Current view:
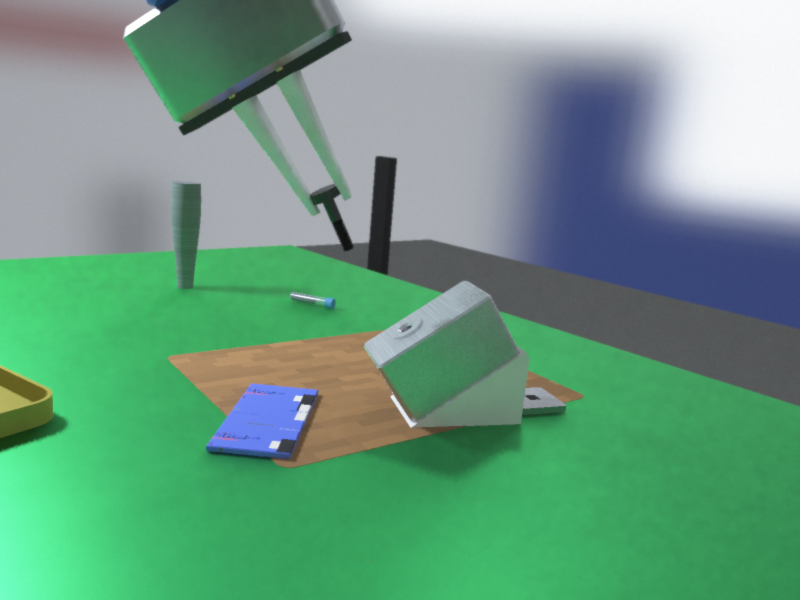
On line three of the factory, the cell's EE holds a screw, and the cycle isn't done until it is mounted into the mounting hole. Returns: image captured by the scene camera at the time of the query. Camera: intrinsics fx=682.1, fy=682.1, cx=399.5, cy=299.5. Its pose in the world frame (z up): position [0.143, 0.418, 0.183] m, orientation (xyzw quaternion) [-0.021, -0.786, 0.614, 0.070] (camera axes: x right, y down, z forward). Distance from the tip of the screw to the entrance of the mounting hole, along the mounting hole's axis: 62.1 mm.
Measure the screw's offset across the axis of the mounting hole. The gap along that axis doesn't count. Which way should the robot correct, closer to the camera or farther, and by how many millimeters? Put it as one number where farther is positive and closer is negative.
-14 mm
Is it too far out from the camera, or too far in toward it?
Too far out from the camera, 14 mm.
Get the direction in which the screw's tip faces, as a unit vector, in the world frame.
[-0.45, -0.07, -0.89]
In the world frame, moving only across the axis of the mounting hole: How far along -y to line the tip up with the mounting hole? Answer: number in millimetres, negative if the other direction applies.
-14
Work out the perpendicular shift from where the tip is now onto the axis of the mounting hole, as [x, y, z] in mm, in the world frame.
[-6.1, 13.9, 2.7]
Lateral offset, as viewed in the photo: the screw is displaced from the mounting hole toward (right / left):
Left
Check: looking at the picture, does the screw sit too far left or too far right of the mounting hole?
Too far left
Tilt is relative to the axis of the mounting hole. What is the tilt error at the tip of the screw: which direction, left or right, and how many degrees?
Left, 7°
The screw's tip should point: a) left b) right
b
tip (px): x=349, y=249
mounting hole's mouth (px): x=405, y=327
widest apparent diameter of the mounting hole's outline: 13 px
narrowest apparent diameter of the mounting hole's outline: 5 px
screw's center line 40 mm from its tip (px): x=324, y=192
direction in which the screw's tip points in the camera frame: [0.36, 0.87, 0.34]
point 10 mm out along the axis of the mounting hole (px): x=398, y=315
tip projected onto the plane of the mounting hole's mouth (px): x=393, y=324
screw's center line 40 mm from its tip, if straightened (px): x=317, y=196
